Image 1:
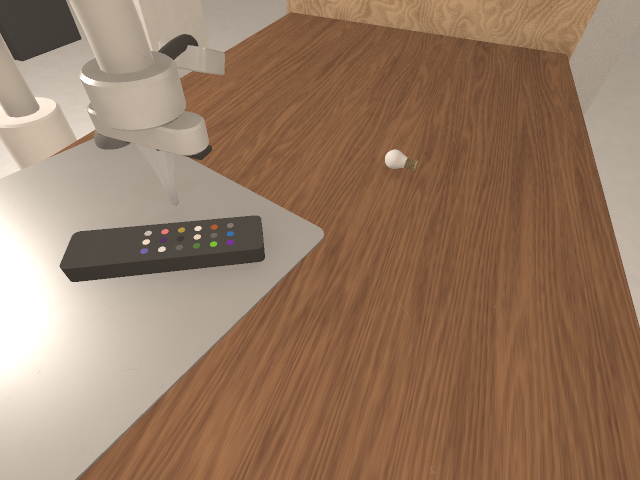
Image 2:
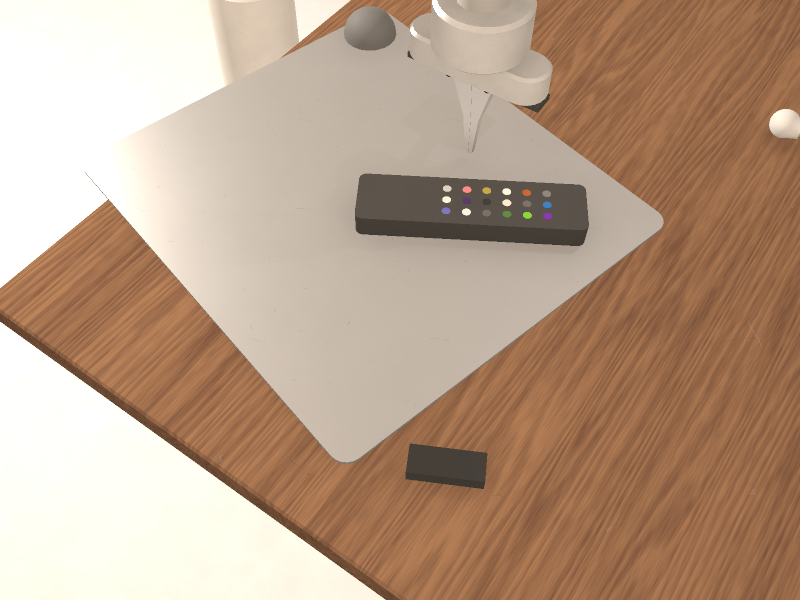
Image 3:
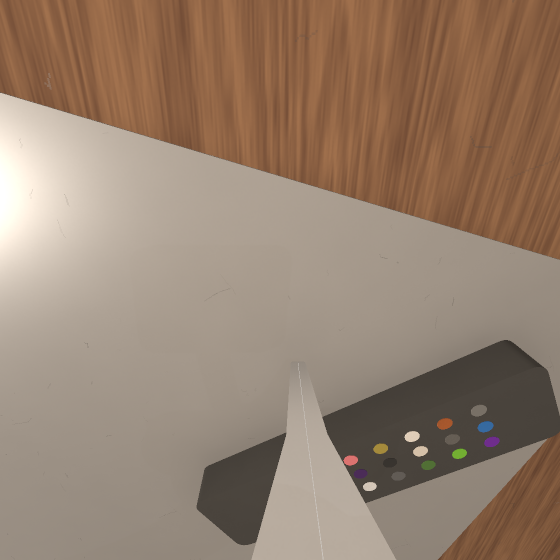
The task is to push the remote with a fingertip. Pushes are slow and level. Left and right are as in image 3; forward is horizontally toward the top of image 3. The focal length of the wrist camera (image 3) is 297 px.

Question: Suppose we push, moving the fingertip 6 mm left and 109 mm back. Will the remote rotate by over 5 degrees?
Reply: Yes.

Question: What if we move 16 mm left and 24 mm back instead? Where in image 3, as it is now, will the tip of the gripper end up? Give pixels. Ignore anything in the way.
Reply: (265, 403)

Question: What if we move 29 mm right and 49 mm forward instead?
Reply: (373, 264)
